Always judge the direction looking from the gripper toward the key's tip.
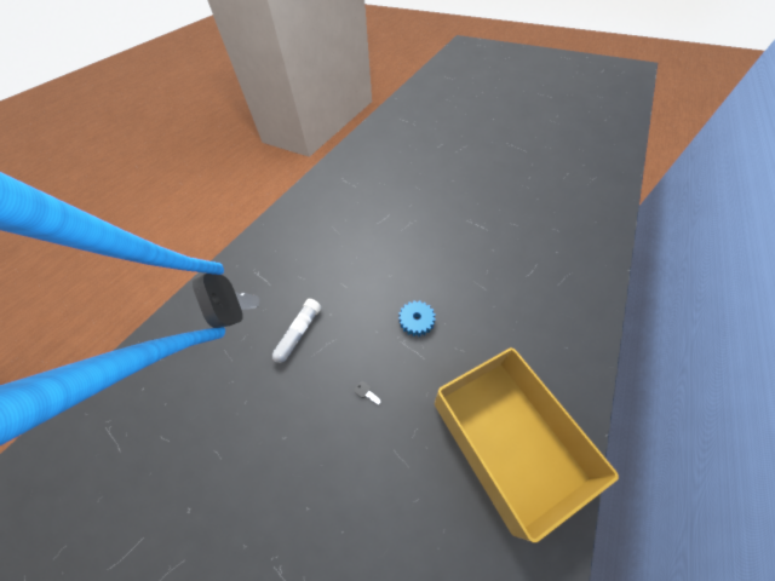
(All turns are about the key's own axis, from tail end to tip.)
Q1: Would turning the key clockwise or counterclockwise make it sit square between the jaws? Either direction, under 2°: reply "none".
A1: clockwise
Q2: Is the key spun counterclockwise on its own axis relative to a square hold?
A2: yes
